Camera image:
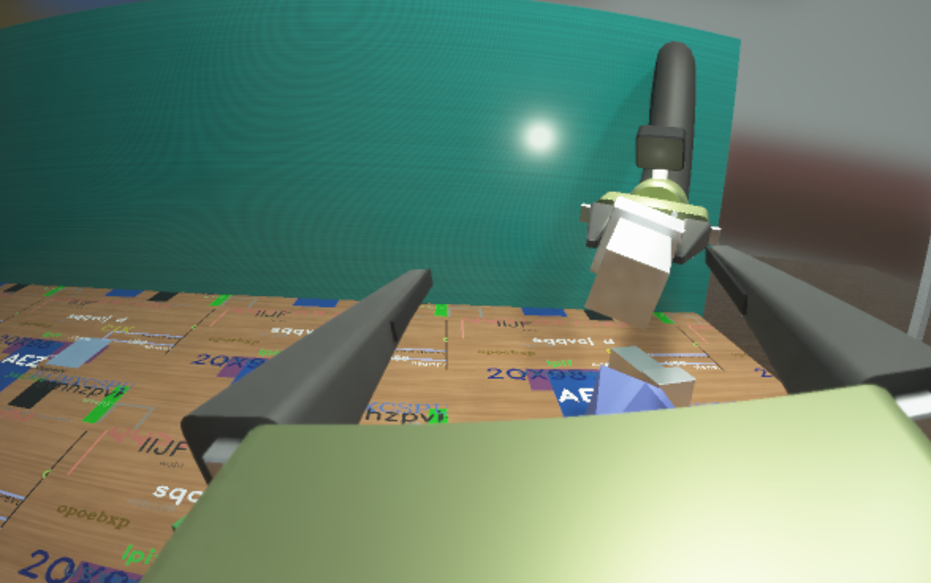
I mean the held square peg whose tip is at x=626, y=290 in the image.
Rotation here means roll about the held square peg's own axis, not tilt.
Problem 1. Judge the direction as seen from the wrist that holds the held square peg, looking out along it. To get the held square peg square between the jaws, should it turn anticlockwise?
no
